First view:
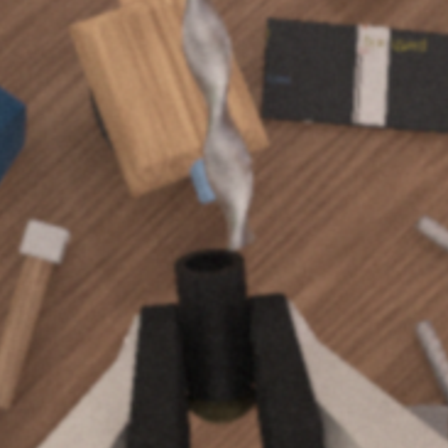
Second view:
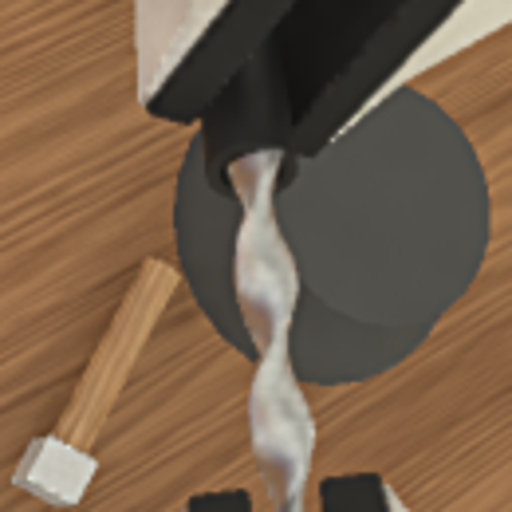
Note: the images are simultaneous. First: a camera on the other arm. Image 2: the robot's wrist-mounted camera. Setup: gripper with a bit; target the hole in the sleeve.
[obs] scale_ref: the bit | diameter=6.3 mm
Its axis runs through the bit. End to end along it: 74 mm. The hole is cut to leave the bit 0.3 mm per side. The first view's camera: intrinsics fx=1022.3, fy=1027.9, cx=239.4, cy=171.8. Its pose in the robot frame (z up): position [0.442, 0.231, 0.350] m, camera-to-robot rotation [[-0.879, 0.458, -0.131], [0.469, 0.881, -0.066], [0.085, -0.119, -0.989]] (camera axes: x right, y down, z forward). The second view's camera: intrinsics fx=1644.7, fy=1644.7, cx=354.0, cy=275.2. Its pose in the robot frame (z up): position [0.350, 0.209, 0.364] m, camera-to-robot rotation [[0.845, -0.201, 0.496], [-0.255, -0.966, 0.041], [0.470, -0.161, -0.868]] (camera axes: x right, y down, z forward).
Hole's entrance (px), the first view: (209, 262)
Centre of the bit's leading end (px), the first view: (241, 243)
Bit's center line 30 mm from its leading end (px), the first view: (201, 18)
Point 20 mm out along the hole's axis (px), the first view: (196, 125)
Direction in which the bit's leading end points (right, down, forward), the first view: [0.17, 0.98, 0.14]
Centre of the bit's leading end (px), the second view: (254, 160)
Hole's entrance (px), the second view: (252, 172)
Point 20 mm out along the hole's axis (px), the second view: (271, 325)
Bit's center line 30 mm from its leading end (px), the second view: (282, 439)
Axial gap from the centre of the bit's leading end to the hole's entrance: 5.4 mm
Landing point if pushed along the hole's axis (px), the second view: (248, 119)
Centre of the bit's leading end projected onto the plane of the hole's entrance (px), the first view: (244, 281)

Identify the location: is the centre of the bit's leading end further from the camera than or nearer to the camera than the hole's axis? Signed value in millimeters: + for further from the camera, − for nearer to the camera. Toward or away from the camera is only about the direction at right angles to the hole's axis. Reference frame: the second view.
-8.9

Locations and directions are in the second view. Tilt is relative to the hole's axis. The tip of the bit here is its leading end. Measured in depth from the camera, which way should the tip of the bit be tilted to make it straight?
Away from the camera

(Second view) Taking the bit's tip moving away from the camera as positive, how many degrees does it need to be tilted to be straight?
11°

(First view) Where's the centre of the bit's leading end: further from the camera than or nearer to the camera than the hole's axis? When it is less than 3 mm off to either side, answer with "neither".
Nearer

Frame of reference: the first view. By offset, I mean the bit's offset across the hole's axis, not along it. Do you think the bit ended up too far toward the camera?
Yes
